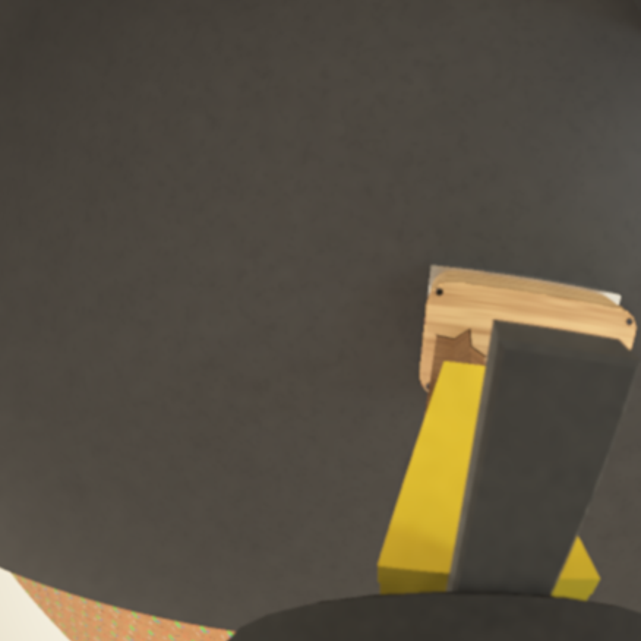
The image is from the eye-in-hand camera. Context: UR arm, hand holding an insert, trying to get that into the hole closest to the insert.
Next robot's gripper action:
It's lined up and straight, so guide it straight in.
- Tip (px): [457, 353]
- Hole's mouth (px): [457, 353]
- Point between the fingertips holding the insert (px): [458, 407]
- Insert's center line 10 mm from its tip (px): [456, 361]
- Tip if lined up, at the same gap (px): [457, 353]
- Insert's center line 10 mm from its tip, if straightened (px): [457, 361]
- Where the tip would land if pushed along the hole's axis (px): [457, 353]
